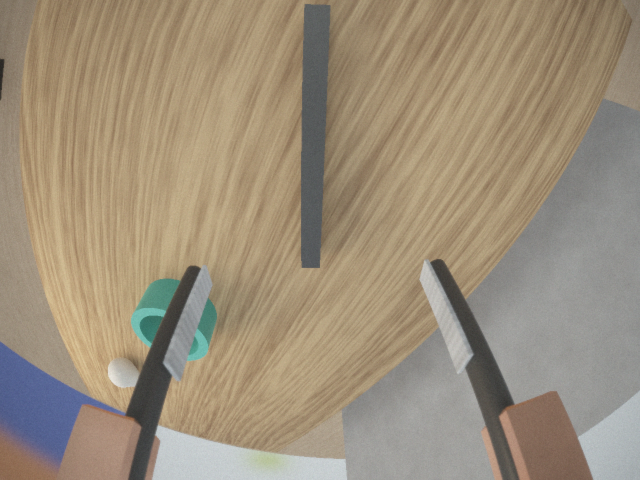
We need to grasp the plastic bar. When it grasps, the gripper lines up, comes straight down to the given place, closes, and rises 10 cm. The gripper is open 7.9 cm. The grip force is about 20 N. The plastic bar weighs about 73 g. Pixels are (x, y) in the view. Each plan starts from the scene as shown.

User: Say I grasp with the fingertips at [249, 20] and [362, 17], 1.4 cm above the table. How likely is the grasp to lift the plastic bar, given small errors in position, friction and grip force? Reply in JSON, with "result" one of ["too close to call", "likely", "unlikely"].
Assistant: {"result": "likely"}

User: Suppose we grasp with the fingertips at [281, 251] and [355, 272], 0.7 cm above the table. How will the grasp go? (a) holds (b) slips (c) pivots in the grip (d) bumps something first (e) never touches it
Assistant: b

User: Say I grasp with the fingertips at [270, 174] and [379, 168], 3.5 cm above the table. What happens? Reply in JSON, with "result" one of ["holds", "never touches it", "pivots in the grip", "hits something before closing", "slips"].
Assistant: {"result": "never touches it"}
